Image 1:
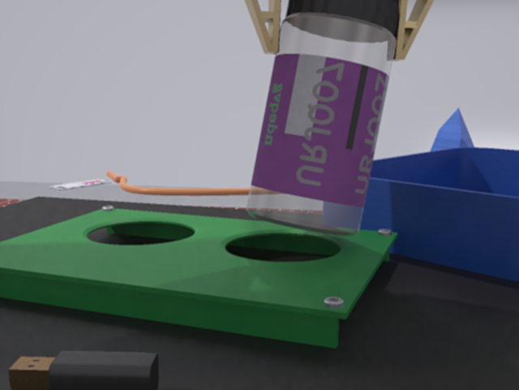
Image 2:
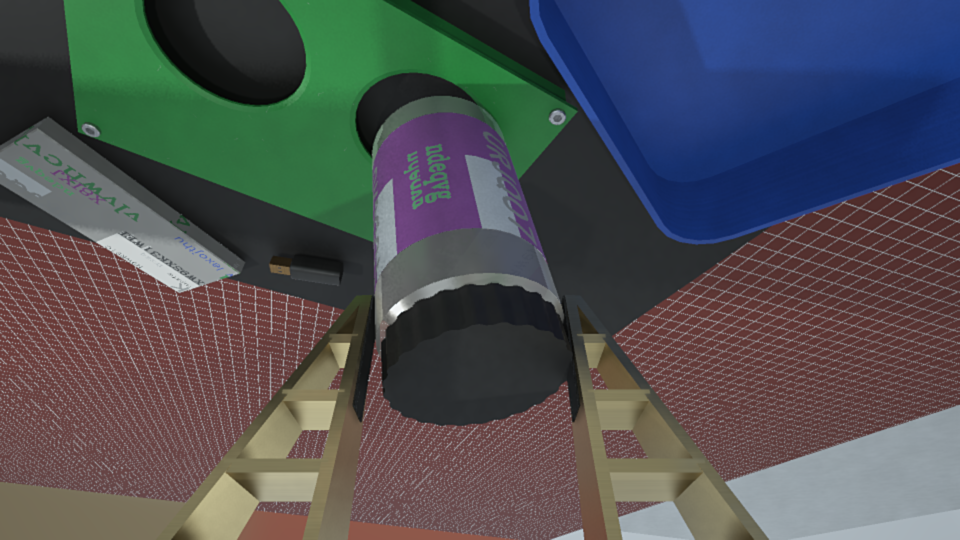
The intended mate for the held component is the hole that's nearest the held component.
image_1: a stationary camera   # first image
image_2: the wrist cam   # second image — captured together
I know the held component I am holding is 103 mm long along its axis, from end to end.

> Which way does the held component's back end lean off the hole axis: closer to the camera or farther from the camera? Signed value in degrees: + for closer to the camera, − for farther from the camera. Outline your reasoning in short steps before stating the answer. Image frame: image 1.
If it were straight, the held component would be seen about 77° from end-on
It's seen about 85° from end-on
Its back end leans 85 - 77 = 8° farther from the camera, so its leading end points closer to the camera
Final answer: -8

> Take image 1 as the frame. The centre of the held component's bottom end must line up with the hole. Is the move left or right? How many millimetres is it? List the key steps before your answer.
Leading end at (301, 224), hole at (282, 244)
Gap along the axis ≈ 9.7 mm
Pushed straight in, it lands at (301, 244)
Its miss has a component of 18.4 px right
Scale that way ≈ 2.16 px/mm
Offset = 18.4 / 2.16 = 8.5 mm
Final answer: left, 8.5 mm

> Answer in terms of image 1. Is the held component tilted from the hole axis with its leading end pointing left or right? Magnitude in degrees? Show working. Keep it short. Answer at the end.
Leading end at (301, 224)
50 mm back along its center line: (322, 117)
If it were straight, that would be at (303, 115)
The difference has a component of 19.5 px right
At about 2.22 px/mm, that's 19.5 / 2.22 = 8.8 mm
Its back end leans asin(8.8 / 50) = 10° that way, so its leading end points left
Final answer: left, 10°
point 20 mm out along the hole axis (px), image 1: (283, 202)
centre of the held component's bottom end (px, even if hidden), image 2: (439, 155)
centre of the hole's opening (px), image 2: (421, 134)
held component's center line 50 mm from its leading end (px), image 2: (454, 241)
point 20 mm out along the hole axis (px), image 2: (415, 167)
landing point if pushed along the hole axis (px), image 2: (441, 139)
